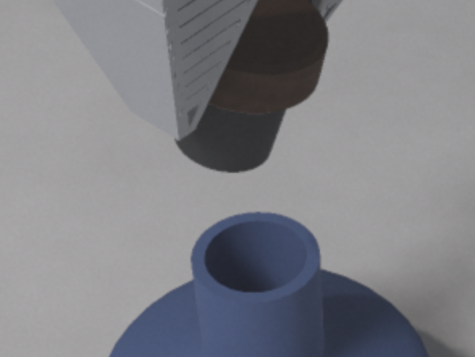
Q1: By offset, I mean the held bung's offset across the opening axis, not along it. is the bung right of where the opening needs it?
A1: no

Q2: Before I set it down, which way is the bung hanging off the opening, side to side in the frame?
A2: Left

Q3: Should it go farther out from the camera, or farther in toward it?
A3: Farther out from the camera, 2 mm.

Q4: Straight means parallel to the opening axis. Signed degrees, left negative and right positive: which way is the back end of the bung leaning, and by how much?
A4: +14°

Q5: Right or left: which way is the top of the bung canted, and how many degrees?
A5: Right, 14 degrees
